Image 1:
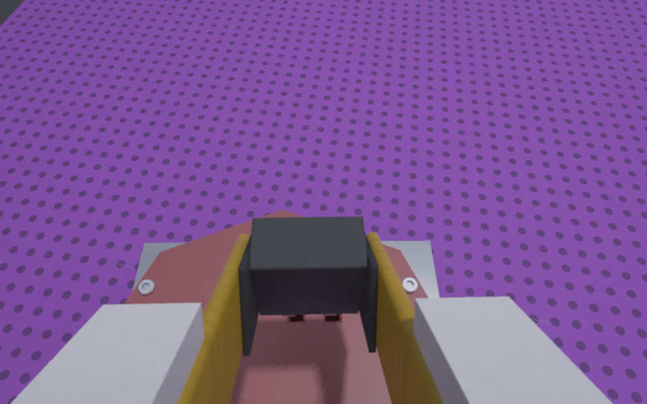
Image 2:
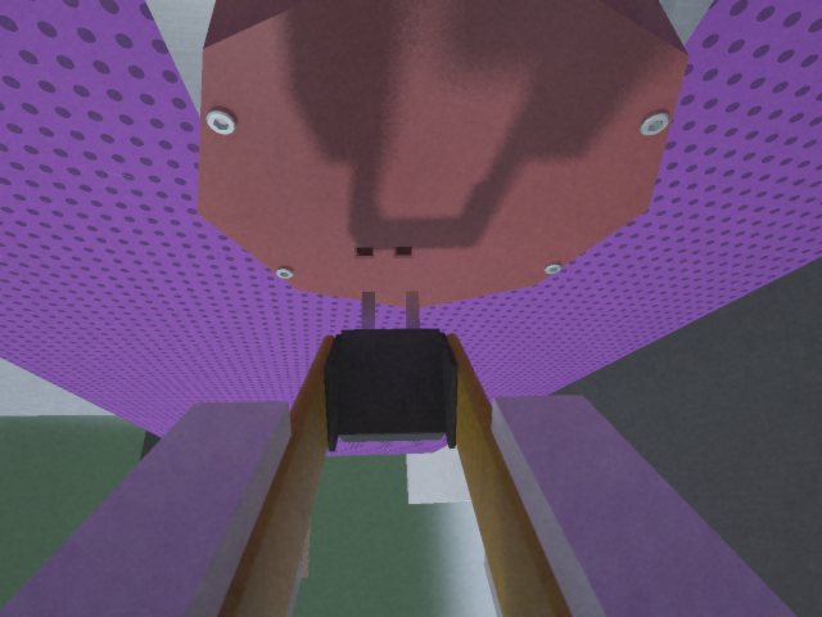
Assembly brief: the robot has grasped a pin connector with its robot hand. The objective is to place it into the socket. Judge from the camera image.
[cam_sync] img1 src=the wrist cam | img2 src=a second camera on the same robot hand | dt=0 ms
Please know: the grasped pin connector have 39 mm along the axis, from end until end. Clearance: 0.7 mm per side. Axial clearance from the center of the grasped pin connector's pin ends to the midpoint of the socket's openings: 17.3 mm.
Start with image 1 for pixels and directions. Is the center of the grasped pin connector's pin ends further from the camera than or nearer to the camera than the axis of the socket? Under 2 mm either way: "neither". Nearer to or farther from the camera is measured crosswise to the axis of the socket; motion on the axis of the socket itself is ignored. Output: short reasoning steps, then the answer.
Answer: Image 1: leading end at (309, 310), socket at (314, 313)
Image 2: leading end at (390, 294), socket at (384, 252)
Let g be the gap along the axis, d the offset away from image 1's camera, and s the offset to the right in image 1
s ≈ -1.4 mm
In image 1 it looks 1.0 mm out along the axis: 0.34 g + 0.94 d + 0.01 s = 1.0
In image 2 it looks 11.6 mm out along the axis: 0.84 g + 0.55 d + 0.02 s = 11.6
Solving: g = 17.2 mm, d = -5.1 mm
=> Nearer
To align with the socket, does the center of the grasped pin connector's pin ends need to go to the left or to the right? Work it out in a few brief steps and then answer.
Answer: Leading end at (309, 310), socket at (314, 313)
Gap along the axis ≈ 17.3 mm
Pushed straight in, it lands at (310, 329)
Its miss has a component of 4.4 px to the left
Scale that way ≈ 3.08 px/mm
Offset = 4.4 / 3.08 = 1.4 mm
=> Right
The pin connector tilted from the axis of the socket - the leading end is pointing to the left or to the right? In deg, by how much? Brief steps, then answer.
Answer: Leading end at (309, 310)
30 mm back along its center line: (308, 260)
If it were straight, that would be at (306, 263)
The difference has a component of 2.8 px to the right
At about 4.32 px/mm, that's 2.8 / 4.32 = 0.6 mm
Its rear end leans asin(0.6 / 30) = 1° that way, so its leading end points to the left
=> 1° left
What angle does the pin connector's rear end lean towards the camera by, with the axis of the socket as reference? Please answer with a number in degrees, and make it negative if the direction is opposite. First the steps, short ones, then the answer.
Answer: If it were straight, the pin connector would be seen about 20° from end-on
It's seen about 22° from end-on
Its rear end leans 22 - 20 = 2° further from the camera, so its leading end points nearer to the camera
=> -2
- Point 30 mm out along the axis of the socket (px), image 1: (312, 274)
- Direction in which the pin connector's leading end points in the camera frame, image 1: [-0.02, 0.59, 0.81]
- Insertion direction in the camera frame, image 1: [0.00, 0.56, 0.83]
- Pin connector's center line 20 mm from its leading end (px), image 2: (391, 363)
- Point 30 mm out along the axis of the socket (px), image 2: (387, 343)
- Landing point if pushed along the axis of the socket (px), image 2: (388, 243)
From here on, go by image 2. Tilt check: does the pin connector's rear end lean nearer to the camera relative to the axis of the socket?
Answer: No
